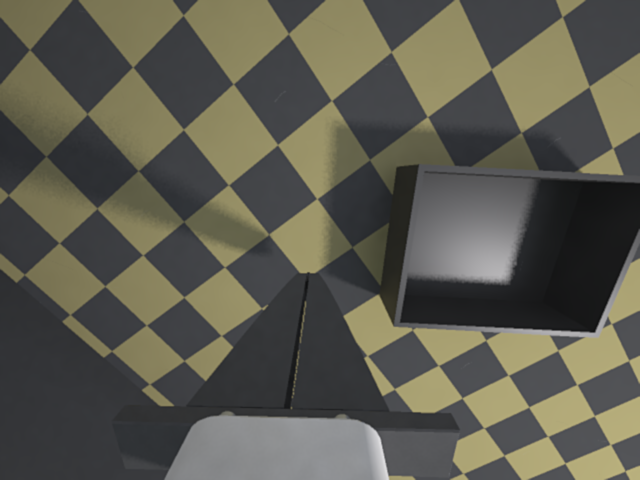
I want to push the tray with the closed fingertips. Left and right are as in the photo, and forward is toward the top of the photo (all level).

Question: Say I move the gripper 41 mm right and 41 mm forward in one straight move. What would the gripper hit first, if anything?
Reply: Nothing
